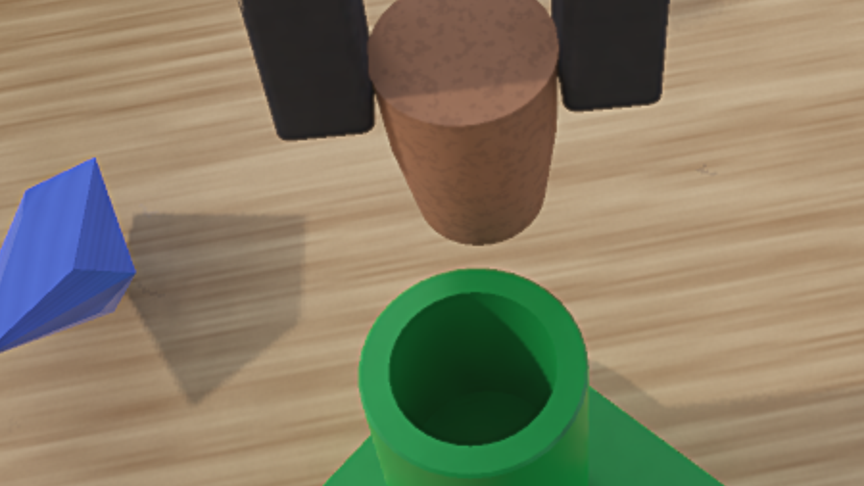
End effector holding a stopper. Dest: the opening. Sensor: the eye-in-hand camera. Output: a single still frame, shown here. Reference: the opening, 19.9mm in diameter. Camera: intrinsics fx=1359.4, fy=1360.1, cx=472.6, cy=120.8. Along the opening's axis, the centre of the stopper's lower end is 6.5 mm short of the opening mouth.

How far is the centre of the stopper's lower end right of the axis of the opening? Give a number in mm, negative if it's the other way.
3.7
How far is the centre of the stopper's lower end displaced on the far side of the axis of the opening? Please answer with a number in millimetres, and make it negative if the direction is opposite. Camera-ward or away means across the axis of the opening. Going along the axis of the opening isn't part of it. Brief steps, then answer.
Bottom at (481, 190), opening at (472, 366)
Gap along the axis ≈ 6.5 mm
Pushed straight in, it lands at (484, 219)
Its miss has a component of 144.3 px away from the camera
Scale that way ≈ 7.16 px/mm
Offset = 144.3 / 7.16 = 20.2 mm
Final answer: 20.2
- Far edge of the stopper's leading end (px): (474, 138)
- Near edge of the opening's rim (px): (482, 445)
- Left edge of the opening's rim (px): (388, 377)
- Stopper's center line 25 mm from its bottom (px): (463, 62)
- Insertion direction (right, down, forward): [0.07, 0.60, 0.80]
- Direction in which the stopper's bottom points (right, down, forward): [0.08, 0.59, 0.80]
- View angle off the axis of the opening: 27 degrees
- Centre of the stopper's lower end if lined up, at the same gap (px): (468, 340)
